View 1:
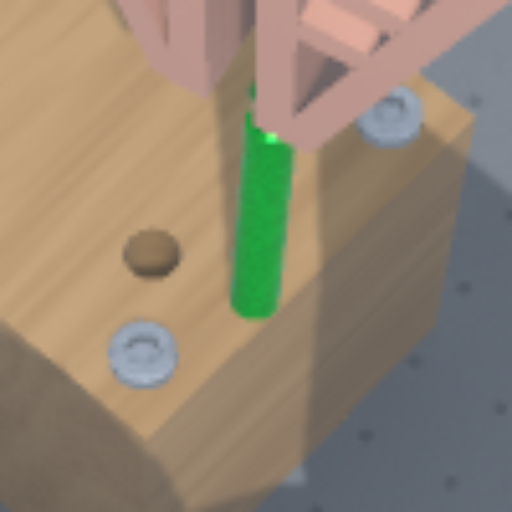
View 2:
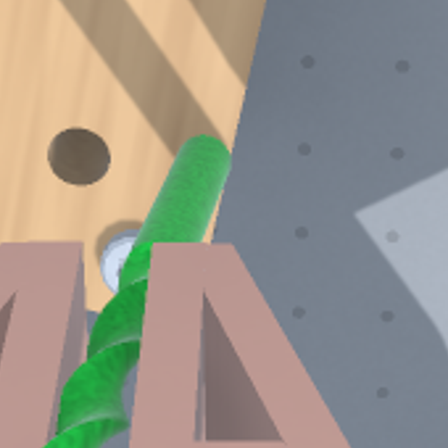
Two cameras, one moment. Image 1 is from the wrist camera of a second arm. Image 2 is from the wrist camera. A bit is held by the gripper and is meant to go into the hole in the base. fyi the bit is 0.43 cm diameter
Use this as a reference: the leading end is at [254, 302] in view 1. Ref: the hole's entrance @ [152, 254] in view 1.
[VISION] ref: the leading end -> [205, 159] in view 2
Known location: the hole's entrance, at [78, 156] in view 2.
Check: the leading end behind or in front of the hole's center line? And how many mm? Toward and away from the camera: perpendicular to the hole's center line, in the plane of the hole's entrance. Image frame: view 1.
in front, 4 mm
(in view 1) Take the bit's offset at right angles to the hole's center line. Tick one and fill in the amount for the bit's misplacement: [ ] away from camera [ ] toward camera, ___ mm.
Toward camera, 4 mm
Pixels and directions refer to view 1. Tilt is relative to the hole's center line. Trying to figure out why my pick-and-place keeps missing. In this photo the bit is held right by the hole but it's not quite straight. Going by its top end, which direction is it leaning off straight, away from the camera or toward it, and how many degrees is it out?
Away from the camera, 7°
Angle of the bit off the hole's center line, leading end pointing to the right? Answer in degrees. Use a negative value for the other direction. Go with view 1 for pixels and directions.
0
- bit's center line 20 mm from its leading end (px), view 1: [267, 165]
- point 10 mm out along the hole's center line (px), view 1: [153, 198]
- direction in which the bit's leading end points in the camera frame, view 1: [0.01, 0.48, 0.88]
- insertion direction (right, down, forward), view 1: [0.03, 0.37, 0.93]
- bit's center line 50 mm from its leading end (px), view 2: [88, 425]
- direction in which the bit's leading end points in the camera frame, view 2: [0.05, -0.34, 0.94]
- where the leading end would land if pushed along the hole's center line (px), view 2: [205, 157]
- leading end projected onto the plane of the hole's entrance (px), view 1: [254, 304]
